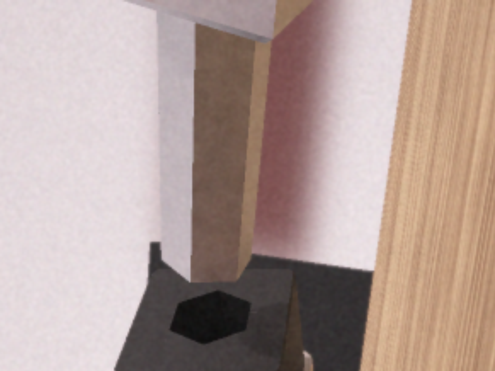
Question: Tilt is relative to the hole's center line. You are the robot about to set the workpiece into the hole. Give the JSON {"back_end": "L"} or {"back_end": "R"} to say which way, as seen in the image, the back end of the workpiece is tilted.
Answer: {"back_end": "R"}
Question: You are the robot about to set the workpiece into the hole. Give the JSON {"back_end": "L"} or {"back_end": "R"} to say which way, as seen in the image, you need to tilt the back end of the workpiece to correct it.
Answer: {"back_end": "L"}
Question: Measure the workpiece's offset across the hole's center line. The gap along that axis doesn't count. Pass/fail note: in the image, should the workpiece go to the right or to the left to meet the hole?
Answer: To the left
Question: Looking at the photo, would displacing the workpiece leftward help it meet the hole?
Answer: Yes
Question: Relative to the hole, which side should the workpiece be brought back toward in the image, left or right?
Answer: Left
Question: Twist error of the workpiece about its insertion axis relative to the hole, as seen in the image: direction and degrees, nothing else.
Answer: clockwise 11°
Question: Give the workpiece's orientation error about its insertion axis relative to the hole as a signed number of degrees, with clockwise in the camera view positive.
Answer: 11°
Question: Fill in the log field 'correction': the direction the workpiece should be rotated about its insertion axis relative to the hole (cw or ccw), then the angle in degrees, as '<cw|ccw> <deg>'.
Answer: ccw 11
